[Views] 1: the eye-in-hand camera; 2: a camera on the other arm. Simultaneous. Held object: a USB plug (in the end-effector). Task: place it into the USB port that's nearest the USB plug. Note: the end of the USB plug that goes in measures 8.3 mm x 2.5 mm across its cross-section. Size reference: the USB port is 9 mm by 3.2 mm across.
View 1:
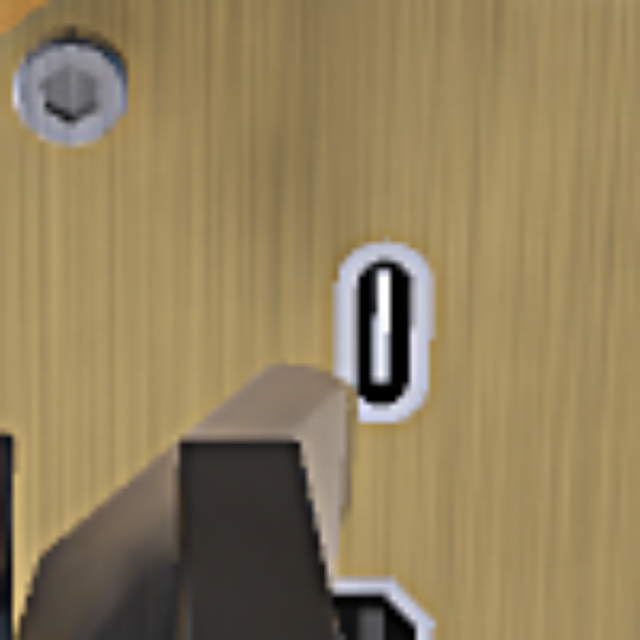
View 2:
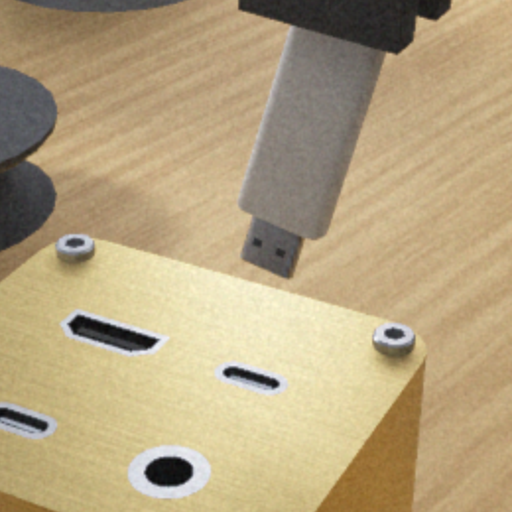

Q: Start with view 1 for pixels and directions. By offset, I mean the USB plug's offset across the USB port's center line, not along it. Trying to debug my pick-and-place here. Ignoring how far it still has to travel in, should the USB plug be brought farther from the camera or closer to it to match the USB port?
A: Farther
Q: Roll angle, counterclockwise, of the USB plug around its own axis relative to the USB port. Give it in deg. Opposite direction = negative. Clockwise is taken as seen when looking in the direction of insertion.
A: -1
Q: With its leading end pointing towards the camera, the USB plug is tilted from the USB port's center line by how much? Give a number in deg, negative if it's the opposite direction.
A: -11
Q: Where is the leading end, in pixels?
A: (332, 451)
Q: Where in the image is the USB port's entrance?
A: (383, 333)
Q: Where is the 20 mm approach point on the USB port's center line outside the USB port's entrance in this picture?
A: (403, 483)
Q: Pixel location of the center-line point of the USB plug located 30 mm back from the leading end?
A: (157, 617)
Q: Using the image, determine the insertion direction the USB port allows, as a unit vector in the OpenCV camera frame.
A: [-0.01, -0.43, 0.90]
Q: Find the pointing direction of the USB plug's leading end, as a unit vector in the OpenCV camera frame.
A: [0.30, -0.27, 0.92]
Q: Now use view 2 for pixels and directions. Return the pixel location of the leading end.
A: (265, 268)
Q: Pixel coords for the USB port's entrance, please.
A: (251, 378)
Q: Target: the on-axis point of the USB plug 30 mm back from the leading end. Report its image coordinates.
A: (330, 62)
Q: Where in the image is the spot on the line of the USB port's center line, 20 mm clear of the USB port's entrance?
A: (252, 259)
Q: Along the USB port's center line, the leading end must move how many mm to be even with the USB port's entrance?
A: 17 mm
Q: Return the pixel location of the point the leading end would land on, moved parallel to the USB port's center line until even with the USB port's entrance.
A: (264, 366)
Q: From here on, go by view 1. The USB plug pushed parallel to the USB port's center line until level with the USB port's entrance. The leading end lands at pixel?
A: (320, 328)
